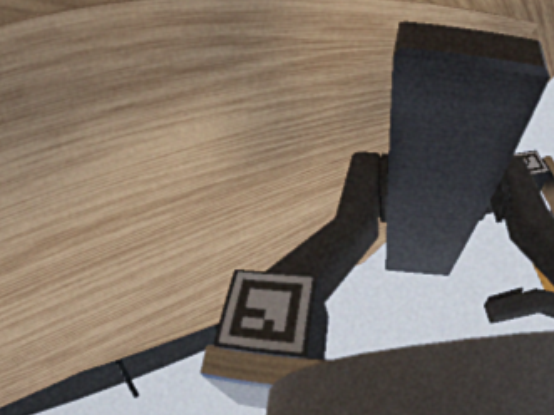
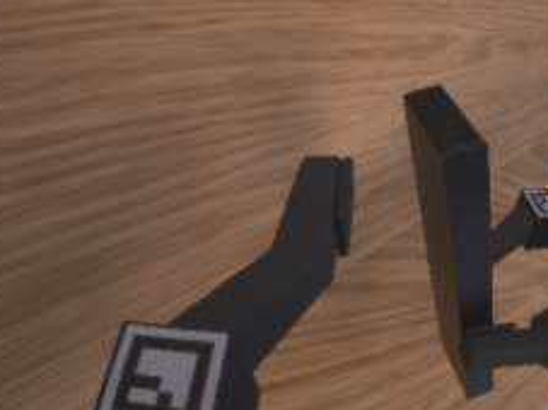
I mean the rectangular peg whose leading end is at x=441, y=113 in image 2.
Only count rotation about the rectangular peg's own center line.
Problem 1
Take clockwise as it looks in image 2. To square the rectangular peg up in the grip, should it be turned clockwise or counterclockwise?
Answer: Clockwise

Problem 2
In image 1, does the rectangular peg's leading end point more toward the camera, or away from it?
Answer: Away

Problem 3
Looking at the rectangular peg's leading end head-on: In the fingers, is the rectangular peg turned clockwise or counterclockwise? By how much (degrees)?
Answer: Counterclockwise, 5.0 degrees

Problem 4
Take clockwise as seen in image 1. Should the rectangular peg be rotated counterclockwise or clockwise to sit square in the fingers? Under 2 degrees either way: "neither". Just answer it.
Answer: Counterclockwise

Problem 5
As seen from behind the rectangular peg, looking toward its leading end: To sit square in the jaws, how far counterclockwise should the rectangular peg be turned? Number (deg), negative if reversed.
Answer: 5.0
